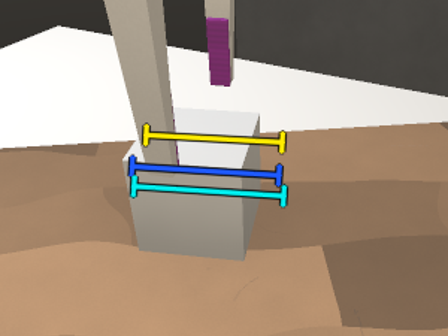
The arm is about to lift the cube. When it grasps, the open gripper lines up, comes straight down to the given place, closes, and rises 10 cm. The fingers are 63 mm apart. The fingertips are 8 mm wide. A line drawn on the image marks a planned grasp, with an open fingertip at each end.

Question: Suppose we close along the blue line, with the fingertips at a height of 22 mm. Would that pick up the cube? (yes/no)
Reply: yes
